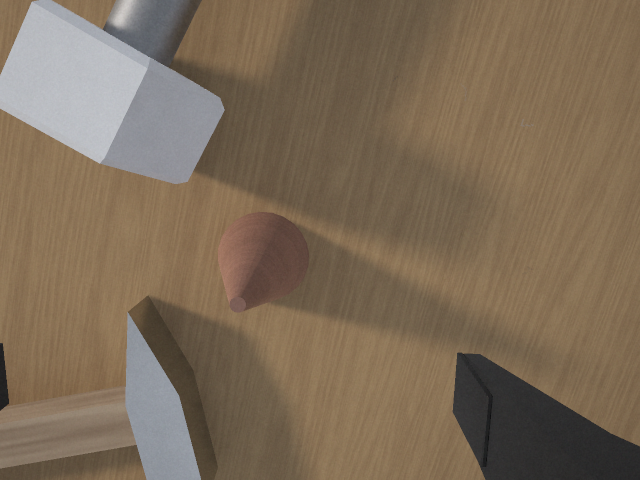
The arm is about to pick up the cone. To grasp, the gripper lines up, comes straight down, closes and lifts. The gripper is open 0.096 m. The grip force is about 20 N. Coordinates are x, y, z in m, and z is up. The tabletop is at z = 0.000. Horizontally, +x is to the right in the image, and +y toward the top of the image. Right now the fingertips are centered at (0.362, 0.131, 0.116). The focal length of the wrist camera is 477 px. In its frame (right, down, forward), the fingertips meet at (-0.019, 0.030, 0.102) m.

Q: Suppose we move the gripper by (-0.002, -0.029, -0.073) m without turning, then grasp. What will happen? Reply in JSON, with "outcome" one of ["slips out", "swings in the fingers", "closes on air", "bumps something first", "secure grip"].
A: {"outcome": "closes on air"}
